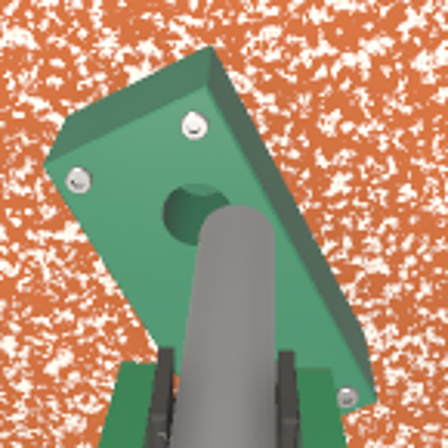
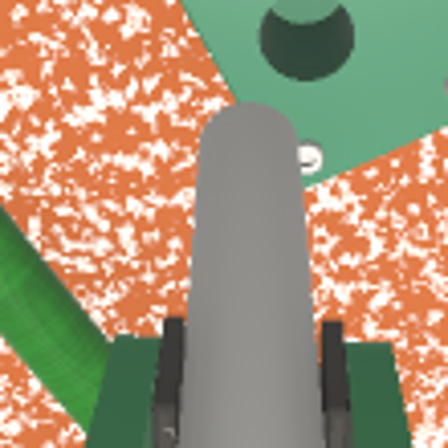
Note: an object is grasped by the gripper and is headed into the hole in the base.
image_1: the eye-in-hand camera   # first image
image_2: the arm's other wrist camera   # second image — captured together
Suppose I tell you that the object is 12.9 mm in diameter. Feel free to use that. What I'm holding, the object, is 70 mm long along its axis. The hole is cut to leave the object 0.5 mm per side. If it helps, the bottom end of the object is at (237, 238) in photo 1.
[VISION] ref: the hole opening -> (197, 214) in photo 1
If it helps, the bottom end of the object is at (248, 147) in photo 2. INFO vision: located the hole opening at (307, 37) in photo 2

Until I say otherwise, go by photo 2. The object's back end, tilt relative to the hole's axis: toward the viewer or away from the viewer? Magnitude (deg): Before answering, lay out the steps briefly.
If it were straight, the object would be seen about 27° from end-on
It's seen about 27° from end-on
Its back end leans 27 - 27 = 0°
So: 0 degrees
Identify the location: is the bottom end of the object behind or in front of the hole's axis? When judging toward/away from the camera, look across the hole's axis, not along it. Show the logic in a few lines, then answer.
Photo 2: tip at (248, 147), hole at (307, 37)
Photo 1: tip at (237, 238), hole at (197, 214)
Let g be the gap along the axis, d the offset away from photo 2's camera, and s the offset to the right in photo 2
s ≈ -8.0 mm
In photo 2 it looks 13.7 mm out along the axis: 0.37 g + 0.93 d + 0.06 s = 13.7
In photo 1 it looks 3.3 mm out along the axis: 0.45 g - 0.88 d + 0.1 s = 3.3
Solving: g = 21.9 mm, d = 6.5 mm
So: Behind
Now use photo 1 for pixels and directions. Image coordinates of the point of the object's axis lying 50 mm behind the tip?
(224, 426)
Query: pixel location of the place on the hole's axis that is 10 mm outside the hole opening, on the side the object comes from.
(194, 239)
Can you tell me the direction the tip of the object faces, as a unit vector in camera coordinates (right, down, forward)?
[0.05, -0.34, 0.94]
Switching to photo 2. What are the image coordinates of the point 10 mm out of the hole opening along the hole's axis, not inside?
(308, 64)
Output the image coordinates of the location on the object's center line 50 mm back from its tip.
(251, 393)
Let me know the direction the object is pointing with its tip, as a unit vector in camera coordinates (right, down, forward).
[0.00, -0.35, 0.94]
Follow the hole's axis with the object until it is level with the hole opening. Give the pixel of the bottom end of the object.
(251, 78)
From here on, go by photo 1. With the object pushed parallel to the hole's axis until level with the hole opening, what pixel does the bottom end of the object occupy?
(237, 184)
